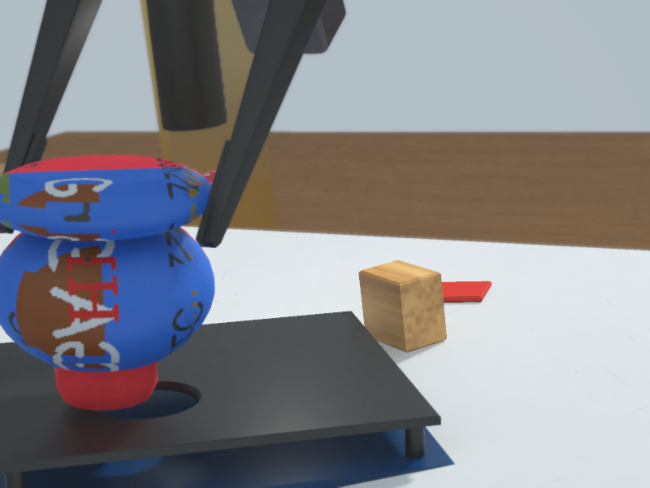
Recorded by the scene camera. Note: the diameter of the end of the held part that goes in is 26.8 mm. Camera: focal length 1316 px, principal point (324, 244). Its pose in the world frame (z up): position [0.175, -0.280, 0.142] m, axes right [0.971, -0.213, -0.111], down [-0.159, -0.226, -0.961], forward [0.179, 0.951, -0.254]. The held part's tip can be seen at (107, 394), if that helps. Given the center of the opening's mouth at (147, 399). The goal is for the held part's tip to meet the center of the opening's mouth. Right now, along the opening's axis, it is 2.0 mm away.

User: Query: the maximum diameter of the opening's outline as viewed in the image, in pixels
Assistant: 102

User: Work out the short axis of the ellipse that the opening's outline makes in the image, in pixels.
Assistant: 35

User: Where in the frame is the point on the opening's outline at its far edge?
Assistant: (145, 382)

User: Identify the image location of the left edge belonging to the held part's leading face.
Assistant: (63, 397)

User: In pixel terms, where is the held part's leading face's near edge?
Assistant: (108, 410)

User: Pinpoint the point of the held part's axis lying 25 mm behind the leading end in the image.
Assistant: (104, 304)

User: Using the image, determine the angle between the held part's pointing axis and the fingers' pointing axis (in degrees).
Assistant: 41

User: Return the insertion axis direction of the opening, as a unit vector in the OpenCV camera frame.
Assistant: [0.03, 0.97, 0.24]

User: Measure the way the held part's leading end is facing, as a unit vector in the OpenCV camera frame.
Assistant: [-0.01, 0.97, 0.24]

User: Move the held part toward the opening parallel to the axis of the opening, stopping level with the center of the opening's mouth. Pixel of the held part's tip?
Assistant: (108, 401)

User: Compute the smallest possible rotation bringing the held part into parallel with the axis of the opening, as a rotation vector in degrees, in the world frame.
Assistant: [0, -2, 0]

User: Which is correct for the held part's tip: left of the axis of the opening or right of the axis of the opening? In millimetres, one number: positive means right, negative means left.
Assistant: -10.3

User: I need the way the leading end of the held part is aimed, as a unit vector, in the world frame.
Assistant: [-0.12, 0.01, -0.99]

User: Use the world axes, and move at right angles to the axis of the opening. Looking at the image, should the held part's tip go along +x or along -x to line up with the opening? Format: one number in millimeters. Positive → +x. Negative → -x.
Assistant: +10.3

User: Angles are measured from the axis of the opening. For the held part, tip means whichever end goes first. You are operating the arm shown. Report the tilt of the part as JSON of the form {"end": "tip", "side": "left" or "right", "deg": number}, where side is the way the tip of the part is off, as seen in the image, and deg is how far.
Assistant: {"end": "tip", "side": "left", "deg": 2}

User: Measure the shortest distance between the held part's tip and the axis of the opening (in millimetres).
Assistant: 10.4
